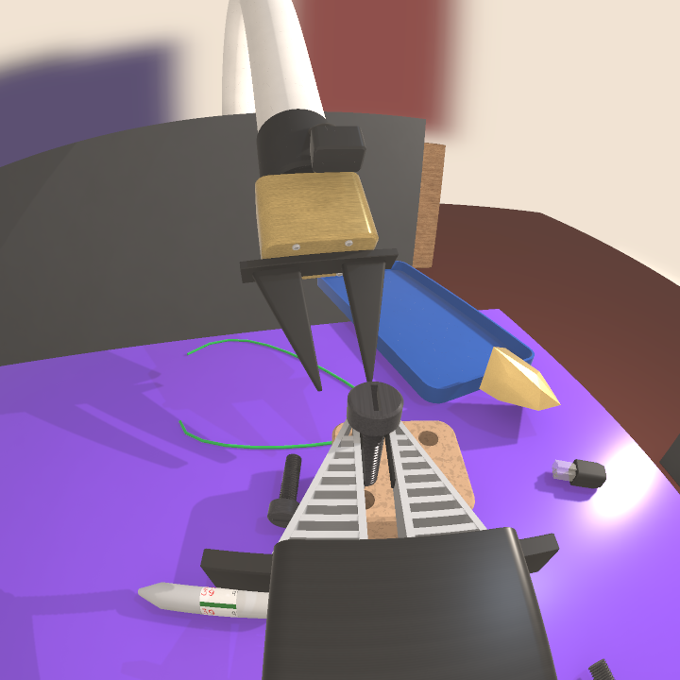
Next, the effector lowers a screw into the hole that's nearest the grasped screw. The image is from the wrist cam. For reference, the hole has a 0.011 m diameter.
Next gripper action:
It's lined up and straight, so slide it straight in.
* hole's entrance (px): [362, 499]
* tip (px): [365, 477]
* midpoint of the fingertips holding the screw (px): [371, 417]
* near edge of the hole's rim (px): [361, 509]
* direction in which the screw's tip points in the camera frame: [-0.03, 0.82, 0.57]
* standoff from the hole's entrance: 17 mm
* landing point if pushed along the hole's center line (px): [362, 499]
